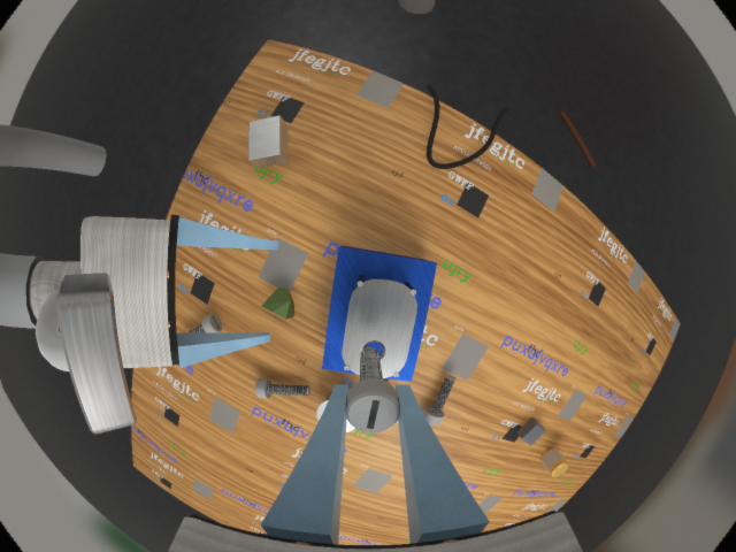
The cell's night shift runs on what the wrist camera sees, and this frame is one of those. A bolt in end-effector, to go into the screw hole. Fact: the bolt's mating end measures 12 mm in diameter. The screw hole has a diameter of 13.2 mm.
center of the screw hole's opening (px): [374, 351]
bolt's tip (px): [370, 355]
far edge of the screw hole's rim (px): [374, 359]
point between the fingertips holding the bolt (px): [372, 388]
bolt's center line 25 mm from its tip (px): [371, 375]
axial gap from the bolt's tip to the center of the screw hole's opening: 35.7 mm
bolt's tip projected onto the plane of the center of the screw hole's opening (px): [369, 336]
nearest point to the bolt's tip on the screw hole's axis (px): [375, 372]
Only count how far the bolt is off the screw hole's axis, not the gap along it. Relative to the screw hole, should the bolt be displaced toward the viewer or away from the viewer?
Away from the viewer
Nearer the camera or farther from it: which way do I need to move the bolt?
Farther from it.
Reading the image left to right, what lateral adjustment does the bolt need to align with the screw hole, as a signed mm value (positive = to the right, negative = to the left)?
+2.9 mm
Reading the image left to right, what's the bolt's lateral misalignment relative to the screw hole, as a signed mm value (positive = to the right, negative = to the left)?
-2.9 mm
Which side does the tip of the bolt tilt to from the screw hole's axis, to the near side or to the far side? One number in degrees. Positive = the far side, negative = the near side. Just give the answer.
-2
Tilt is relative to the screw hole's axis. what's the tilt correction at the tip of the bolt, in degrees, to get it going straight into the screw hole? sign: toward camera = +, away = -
-2°
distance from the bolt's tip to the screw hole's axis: 12.6 mm
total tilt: 2 deg
